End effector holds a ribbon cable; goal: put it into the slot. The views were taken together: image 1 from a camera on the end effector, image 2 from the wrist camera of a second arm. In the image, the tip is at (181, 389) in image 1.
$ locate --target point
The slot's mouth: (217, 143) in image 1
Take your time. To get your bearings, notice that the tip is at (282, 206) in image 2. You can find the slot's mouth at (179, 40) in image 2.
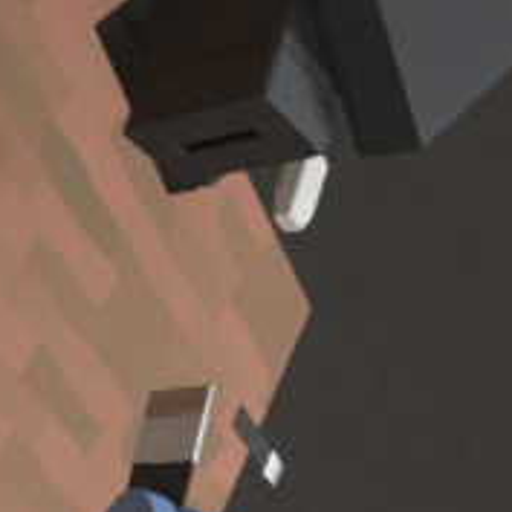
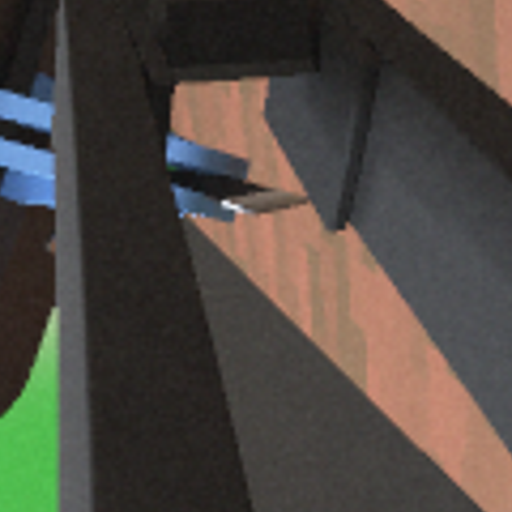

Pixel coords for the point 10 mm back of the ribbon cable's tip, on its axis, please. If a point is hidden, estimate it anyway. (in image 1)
(163, 463)

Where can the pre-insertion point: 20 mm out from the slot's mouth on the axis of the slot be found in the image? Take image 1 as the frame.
(156, 332)

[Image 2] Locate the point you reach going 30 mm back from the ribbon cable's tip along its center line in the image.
(192, 179)

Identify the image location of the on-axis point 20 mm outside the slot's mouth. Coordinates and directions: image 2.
(141, 45)

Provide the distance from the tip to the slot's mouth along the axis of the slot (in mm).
16.0 mm

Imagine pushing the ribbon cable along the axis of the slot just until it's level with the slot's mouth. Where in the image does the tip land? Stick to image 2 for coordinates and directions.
(326, 218)

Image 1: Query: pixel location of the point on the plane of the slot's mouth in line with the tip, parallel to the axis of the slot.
(219, 270)

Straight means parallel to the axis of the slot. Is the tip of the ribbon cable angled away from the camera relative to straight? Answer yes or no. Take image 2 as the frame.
yes

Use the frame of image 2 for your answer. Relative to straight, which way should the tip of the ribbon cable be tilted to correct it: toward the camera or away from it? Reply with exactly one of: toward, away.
toward

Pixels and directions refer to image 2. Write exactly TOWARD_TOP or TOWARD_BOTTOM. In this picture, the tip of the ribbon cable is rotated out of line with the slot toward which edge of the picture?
TOWARD_BOTTOM

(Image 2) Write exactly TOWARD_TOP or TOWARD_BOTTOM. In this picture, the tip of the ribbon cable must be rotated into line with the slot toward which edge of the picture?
TOWARD_TOP

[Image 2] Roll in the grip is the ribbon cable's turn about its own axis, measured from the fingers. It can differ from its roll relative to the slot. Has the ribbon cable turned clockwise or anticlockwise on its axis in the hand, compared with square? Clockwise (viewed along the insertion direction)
clockwise

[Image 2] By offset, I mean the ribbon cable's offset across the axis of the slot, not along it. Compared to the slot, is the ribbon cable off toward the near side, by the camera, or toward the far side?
Toward the far side, 22.1 mm.

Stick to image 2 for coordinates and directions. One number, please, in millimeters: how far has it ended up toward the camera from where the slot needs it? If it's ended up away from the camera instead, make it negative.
-22.1 mm

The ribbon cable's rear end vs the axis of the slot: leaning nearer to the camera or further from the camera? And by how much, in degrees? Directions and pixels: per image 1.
nearer, 9°

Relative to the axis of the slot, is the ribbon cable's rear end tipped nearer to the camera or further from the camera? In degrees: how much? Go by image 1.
nearer, 9°
